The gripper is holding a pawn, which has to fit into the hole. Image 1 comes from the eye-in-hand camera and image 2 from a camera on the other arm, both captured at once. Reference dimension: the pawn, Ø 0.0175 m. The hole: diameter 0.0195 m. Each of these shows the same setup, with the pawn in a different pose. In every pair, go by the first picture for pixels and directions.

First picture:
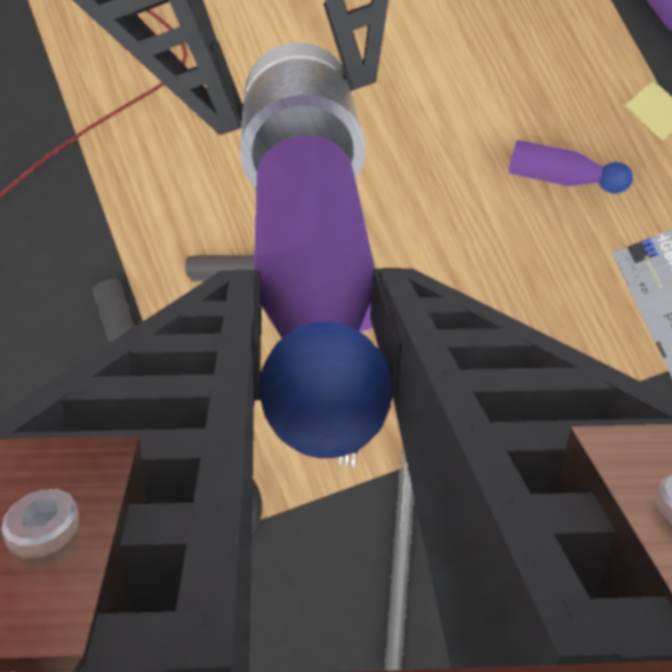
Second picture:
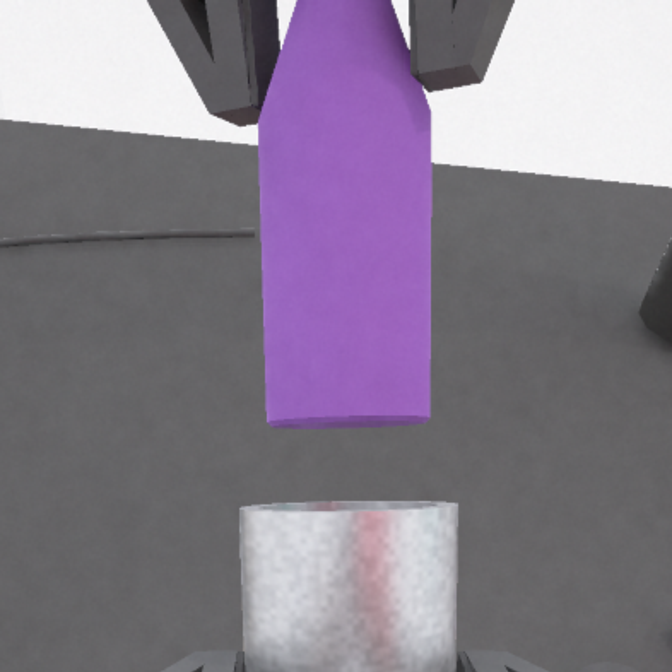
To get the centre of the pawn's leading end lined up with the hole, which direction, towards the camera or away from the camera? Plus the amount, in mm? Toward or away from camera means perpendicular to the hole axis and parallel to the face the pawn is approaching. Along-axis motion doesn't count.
Towards, 0.4 mm

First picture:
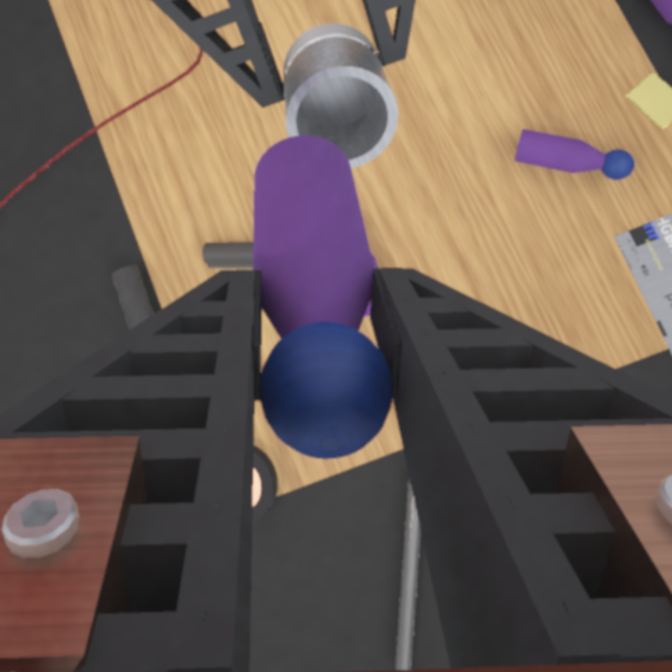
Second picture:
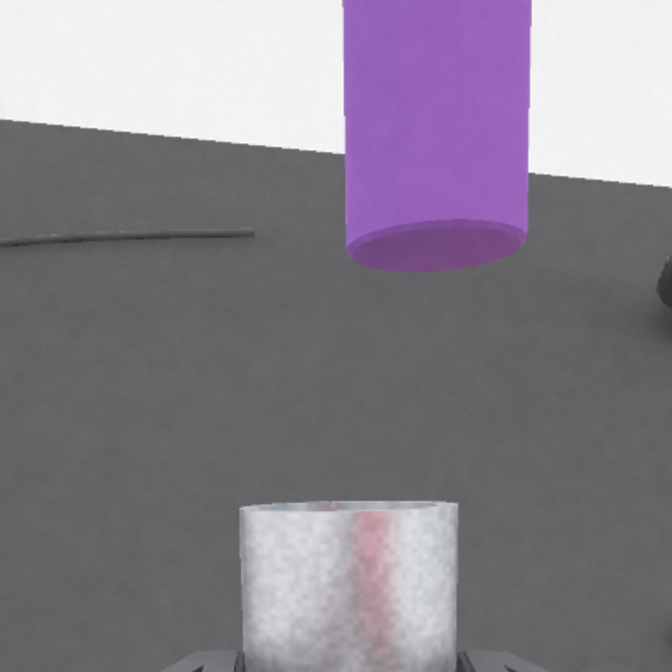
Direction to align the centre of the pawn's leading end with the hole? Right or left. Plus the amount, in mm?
Right, 9.2 mm
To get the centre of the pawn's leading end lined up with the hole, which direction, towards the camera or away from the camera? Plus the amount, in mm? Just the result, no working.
Away, 2.2 mm

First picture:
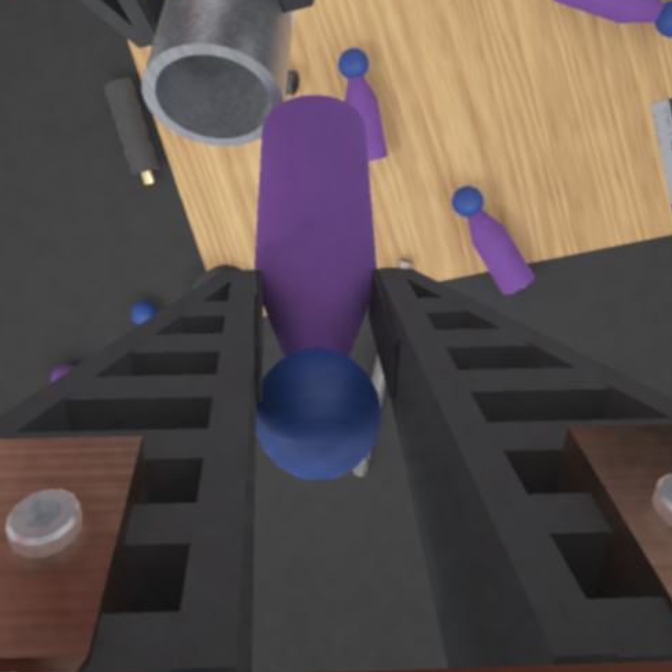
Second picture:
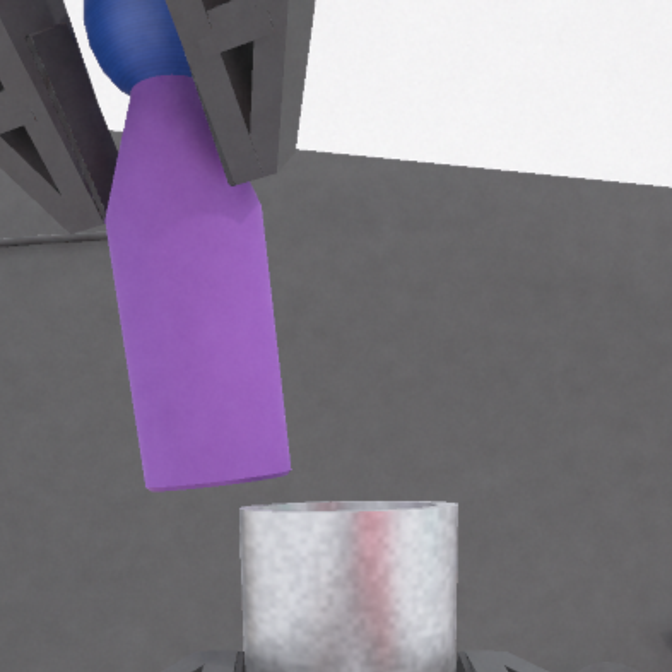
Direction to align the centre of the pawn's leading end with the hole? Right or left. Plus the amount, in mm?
Left, 17.5 mm
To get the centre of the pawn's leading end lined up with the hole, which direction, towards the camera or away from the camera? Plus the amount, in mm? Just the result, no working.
Towards, 1.3 mm

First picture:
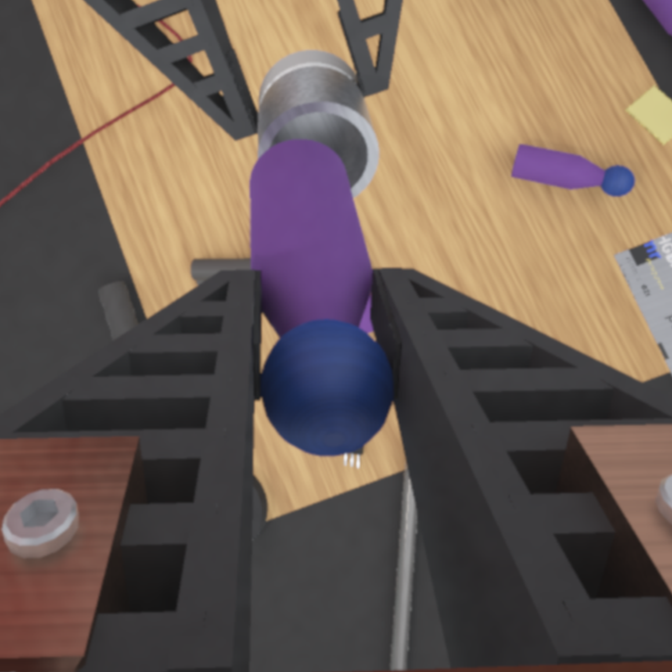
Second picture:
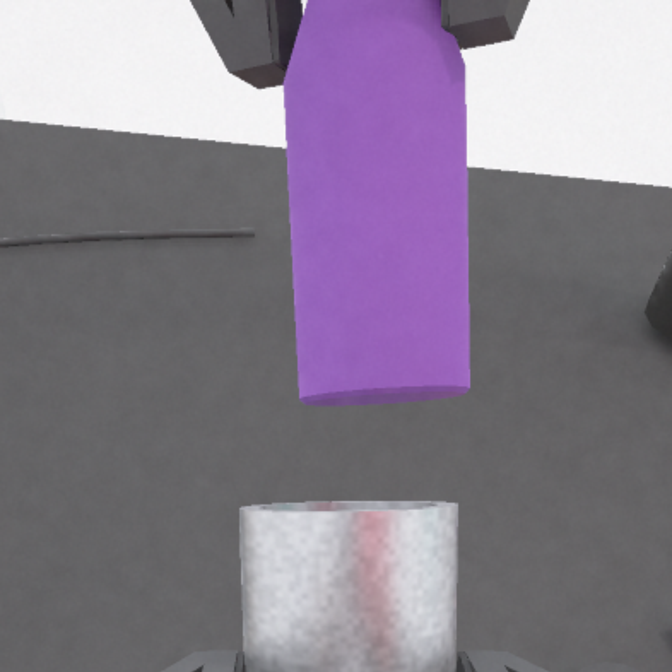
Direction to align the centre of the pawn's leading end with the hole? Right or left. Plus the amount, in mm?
Right, 4.2 mm
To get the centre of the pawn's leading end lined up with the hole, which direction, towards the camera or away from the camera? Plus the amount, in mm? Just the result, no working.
Away, 1.7 mm

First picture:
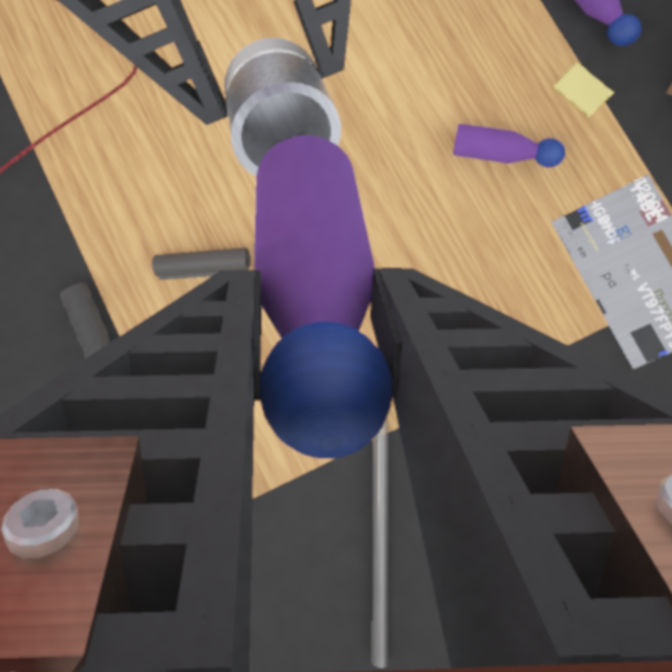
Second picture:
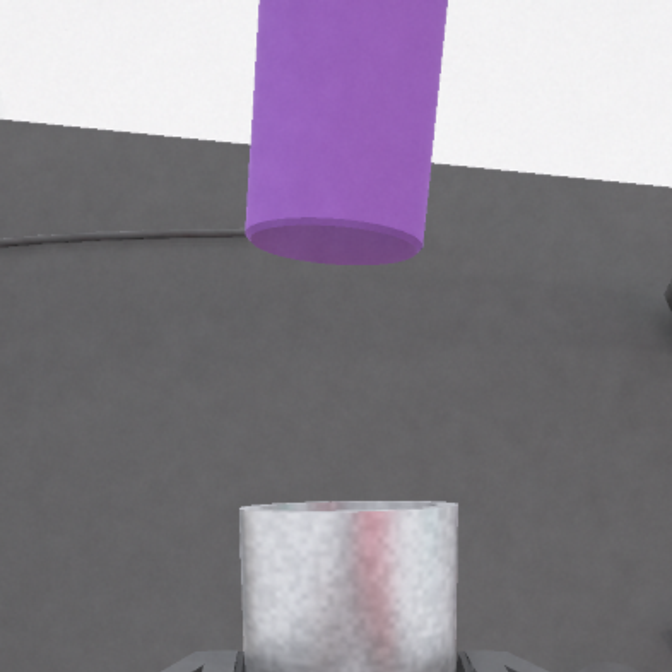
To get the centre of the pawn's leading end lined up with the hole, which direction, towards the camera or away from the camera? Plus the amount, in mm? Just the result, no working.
Away, 3.9 mm
